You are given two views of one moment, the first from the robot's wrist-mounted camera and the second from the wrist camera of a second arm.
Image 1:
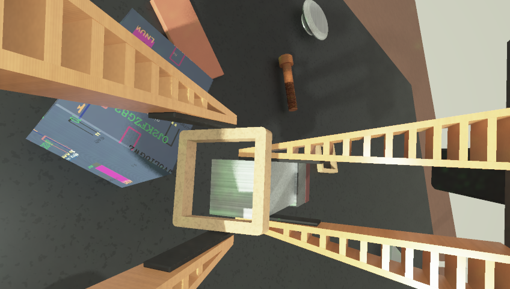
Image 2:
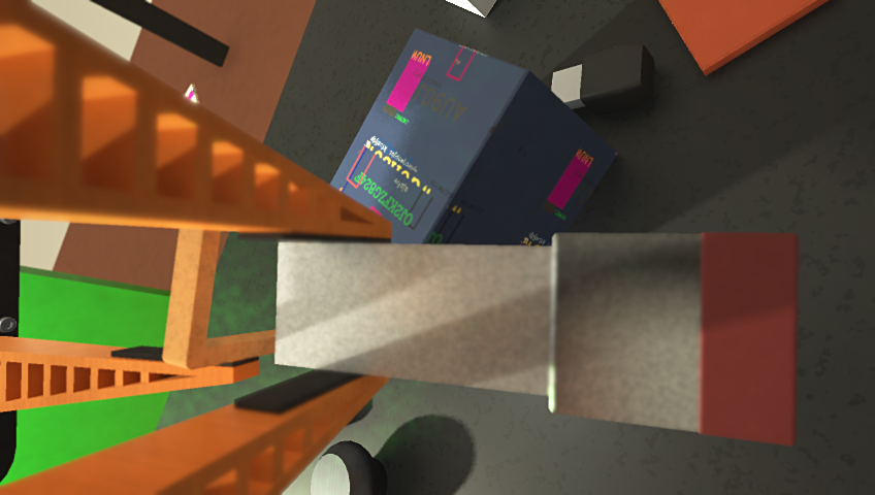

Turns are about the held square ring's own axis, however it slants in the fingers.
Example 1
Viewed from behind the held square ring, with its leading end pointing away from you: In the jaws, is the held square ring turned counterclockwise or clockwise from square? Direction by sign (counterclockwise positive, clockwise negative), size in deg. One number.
2.0
